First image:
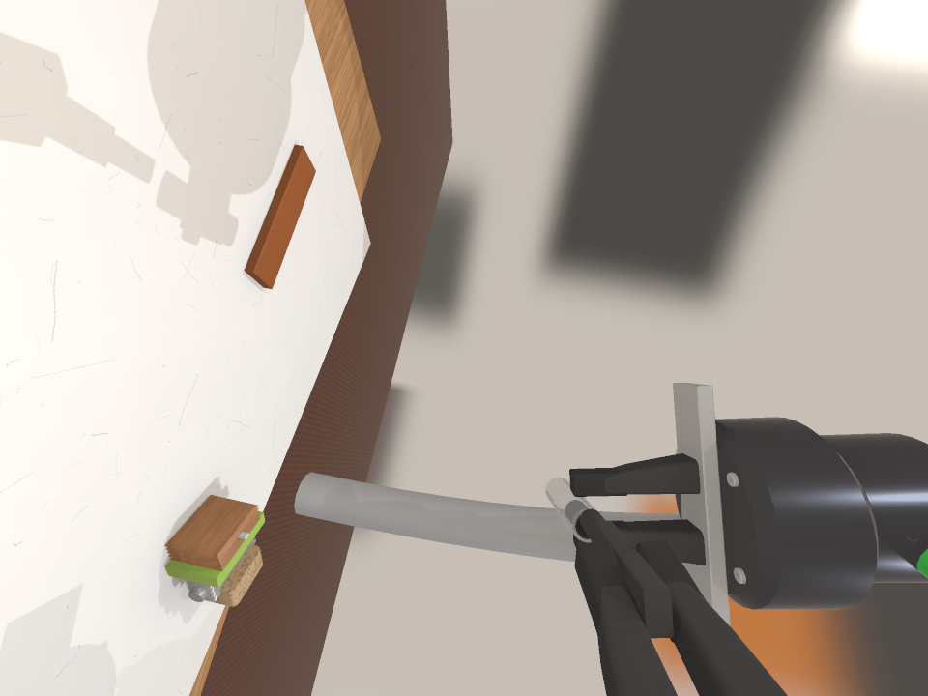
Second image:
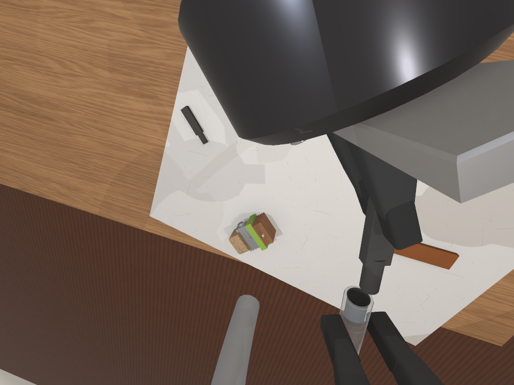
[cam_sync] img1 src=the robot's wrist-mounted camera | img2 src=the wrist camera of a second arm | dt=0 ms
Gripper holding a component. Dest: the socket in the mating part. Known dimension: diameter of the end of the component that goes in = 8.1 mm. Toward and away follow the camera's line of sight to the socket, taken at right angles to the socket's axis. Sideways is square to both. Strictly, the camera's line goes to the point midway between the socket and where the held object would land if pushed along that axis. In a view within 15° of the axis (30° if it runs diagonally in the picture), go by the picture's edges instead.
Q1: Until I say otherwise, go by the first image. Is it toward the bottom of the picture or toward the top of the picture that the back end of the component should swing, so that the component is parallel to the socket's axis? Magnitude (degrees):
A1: 0 degrees
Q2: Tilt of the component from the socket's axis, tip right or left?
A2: Right
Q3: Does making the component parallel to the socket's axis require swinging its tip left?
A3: Yes
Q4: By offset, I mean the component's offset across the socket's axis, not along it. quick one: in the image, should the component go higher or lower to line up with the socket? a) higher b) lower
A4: b
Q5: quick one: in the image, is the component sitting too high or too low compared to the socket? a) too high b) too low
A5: a
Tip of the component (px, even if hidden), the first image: (590, 519)
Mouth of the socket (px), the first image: (588, 526)
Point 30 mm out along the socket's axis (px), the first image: (623, 566)
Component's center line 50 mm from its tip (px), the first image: (651, 603)
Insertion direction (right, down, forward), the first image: [-0.03, 0.04, 1.00]
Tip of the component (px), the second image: (368, 287)
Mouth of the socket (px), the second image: (358, 296)
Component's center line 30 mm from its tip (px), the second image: (380, 231)
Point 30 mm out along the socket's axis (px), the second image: (371, 245)
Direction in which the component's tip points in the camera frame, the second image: [0.05, 0.92, 0.39]
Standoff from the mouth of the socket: 5 mm
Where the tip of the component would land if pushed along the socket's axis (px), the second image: (366, 294)
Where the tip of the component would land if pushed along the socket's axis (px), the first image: (586, 514)
